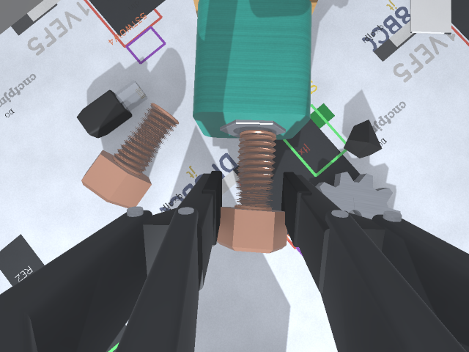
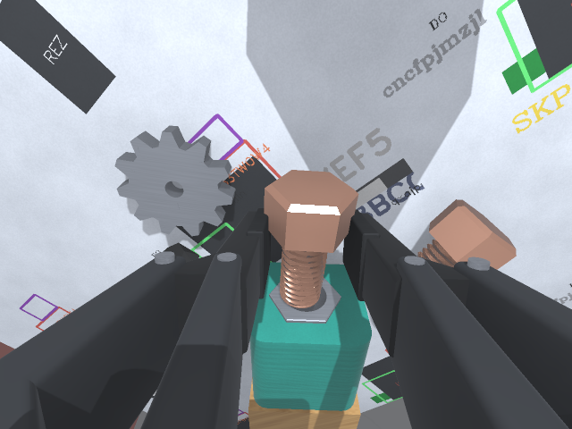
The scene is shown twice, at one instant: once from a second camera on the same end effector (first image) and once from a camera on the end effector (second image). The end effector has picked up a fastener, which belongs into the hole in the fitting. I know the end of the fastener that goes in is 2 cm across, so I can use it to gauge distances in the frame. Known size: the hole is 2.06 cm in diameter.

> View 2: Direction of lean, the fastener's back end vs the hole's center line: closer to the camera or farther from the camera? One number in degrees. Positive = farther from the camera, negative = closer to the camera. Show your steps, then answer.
Leading end at [299, 293]
50 mm back along its center line: [310, 204]
If it were straight, that would be at [305, 202]
The difference has a component of 1.1 px closer to the camera
At about 1.27 px/mm, that's 1.1 / 1.27 = 0.9 mm
Its back end leans asin(0.9 / 50) = 1° that way, so its leading end points farther from the camera
=> -1
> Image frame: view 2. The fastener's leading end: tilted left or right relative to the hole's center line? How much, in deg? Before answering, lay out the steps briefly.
Leading end at [299, 293]
50 mm back along its center line: [310, 204]
If it were straight, that would be at [305, 202]
The difference has a component of 4.7 px right
At about 2.55 px/mm, that's 4.7 / 2.55 = 1.8 mm
Its back end leans asin(1.8 / 50) = 2° that way, so its leading end points left
=> 2° left
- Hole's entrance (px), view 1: [252, 131]
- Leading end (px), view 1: [257, 134]
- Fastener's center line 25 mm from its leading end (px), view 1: [254, 181]
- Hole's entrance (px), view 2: [305, 294]
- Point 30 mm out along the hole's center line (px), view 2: [309, 245]
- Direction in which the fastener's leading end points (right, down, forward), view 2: [-0.06, 0.83, 0.55]
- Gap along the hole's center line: 1.6 mm
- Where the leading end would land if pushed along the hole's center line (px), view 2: [299, 295]
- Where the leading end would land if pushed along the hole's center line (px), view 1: [257, 131]
